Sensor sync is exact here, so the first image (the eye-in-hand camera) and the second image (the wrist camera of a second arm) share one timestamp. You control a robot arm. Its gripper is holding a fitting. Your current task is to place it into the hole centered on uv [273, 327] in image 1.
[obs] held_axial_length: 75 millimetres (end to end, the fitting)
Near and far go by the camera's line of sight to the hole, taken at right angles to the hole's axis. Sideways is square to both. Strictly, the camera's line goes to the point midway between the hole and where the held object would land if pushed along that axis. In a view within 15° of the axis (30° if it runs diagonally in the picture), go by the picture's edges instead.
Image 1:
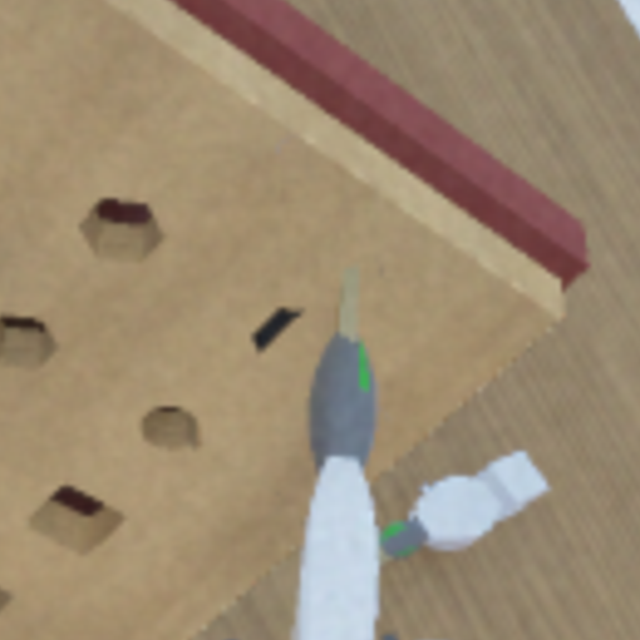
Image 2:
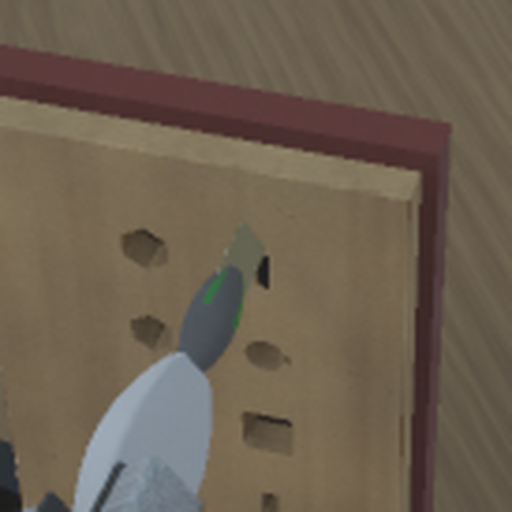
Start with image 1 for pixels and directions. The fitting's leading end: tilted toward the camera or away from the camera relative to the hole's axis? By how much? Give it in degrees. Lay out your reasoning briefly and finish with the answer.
If it were straight, the fitting would be seen about 39° from end-on
It's seen about 42° from end-on
Its rear end leans 42 - 39 = 3° away from the camera, so its leading end points toward the camera
=> toward, 3 degrees
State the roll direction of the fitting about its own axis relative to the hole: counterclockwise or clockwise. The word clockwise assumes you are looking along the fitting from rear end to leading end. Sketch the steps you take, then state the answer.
Across its leading end, its midline runs from (340, 285) to (356, 287)
Matched to the hole, that would run from (342, 282) to (354, 290)
So it's rolled about 34° counterclockwise
=> counterclockwise
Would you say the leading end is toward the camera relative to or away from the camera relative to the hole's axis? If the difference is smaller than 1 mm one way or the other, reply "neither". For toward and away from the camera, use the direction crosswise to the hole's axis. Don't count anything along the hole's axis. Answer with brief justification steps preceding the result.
Image 1: leading end at (348, 286), hole at (273, 327)
Image 2: leading end at (250, 234), hole at (262, 272)
Let g be the gap along the axis, d the offset away from image 1's camera, and s the offset to the right in image 1
s ≈ 7.4 mm
In image 1 it looks -4.1 mm out along the axis: 0.64 g + 0.77 d - 0.02 s = -4.1
In image 2 it looks -3.7 mm across the axis (right is positive): 0.85 d + 0.53 s = -3.7
Solving: g = 4.6 mm, d = -9.0 mm
=> toward
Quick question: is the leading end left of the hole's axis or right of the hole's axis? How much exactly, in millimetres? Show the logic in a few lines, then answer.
Leading end at (348, 286), hole at (273, 327)
Gap along the axis ≈ 4.6 mm
Pushed straight in, it lands at (347, 256)
Its miss has a component of 74.7 px right
Scale that way ≈ 10.11 px/mm
Offset = 74.7 / 10.11 = 7.4 mm
=> right, 7.4 mm
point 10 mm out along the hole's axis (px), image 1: (271, 394)
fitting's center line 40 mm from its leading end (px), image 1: (333, 613)
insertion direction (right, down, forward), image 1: [-0.03, -0.76, 0.65]
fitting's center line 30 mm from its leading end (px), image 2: (177, 395)
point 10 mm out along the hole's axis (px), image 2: (240, 318)
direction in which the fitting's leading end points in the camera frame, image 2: [0.25, -0.62, 0.75]
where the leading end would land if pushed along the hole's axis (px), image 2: (260, 213)
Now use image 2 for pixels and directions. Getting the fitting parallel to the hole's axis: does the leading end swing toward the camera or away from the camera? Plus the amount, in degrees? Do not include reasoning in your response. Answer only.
away, 4 degrees
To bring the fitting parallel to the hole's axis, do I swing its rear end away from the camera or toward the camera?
toward
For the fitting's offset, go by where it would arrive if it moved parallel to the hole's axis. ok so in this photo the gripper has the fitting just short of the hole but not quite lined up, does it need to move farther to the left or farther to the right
farther to the right
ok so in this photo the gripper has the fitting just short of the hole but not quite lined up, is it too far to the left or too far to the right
too far to the left
